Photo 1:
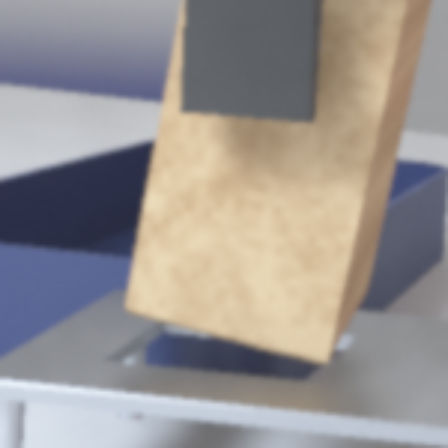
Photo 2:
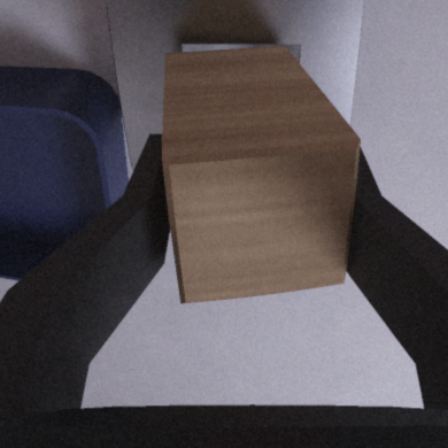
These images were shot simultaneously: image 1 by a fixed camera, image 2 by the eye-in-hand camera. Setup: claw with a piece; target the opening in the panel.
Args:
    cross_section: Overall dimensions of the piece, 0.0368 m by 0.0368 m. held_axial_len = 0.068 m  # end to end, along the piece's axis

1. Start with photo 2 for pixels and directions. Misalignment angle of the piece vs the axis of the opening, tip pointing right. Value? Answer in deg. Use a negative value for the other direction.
-8

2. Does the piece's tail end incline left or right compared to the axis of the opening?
Right

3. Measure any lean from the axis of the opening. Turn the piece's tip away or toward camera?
toward

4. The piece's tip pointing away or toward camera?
away

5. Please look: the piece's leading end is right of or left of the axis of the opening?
Left

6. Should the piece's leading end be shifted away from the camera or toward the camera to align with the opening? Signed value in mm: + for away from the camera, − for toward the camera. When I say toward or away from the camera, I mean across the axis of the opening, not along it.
0.8

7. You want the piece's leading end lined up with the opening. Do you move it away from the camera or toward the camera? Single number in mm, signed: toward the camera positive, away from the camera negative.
-0.8

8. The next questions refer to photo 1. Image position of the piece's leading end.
(251, 305)

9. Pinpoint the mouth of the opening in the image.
(236, 347)

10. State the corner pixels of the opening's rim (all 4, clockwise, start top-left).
(103, 360), (165, 316), (356, 335), (318, 382)

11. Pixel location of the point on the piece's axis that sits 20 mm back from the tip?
(271, 204)

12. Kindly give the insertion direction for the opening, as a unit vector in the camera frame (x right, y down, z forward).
[-0.08, 0.99, 0.08]

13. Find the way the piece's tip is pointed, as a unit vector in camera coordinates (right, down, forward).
[-0.22, 0.94, 0.24]

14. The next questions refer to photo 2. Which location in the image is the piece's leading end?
(227, 103)

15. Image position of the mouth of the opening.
(241, 95)

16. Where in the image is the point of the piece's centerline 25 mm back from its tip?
(237, 138)

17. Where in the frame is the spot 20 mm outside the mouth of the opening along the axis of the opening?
(240, 129)

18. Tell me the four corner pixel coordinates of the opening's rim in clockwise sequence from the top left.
(181, 44), (300, 44), (295, 141), (189, 141)

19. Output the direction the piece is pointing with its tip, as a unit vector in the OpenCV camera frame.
[-0.16, -0.37, 0.91]

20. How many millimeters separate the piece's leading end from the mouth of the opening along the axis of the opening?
7.0 mm

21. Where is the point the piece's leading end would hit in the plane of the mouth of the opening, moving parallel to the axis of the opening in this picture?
(228, 92)

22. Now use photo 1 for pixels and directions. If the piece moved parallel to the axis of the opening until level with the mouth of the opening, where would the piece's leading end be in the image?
(248, 342)
